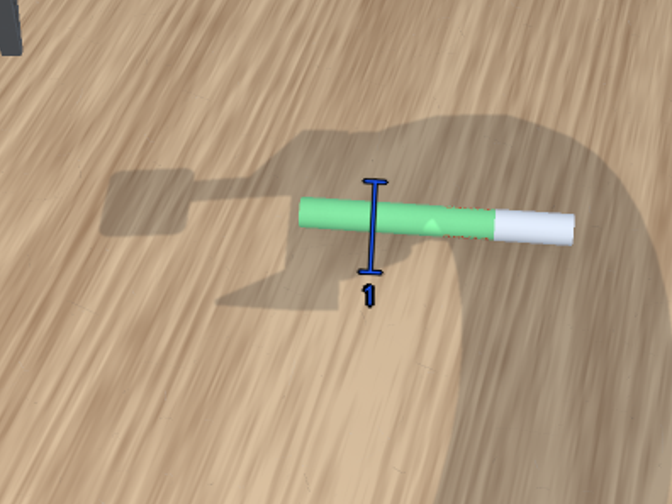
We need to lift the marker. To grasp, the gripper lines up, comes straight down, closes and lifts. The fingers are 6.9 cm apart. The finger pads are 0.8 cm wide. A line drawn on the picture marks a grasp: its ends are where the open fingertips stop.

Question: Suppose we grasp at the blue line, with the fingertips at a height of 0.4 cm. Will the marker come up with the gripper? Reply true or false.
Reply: true
